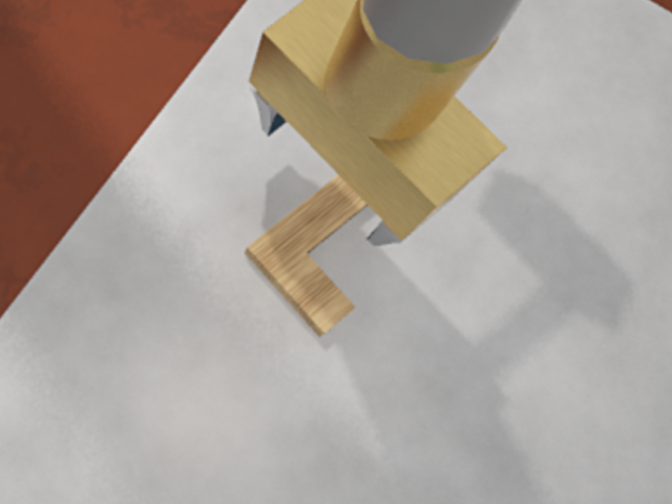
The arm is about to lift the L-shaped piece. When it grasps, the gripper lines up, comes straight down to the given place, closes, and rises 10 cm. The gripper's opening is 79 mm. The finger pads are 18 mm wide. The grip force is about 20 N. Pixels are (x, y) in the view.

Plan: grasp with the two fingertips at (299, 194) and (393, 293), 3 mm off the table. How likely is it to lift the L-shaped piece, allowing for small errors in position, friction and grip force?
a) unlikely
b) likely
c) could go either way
b
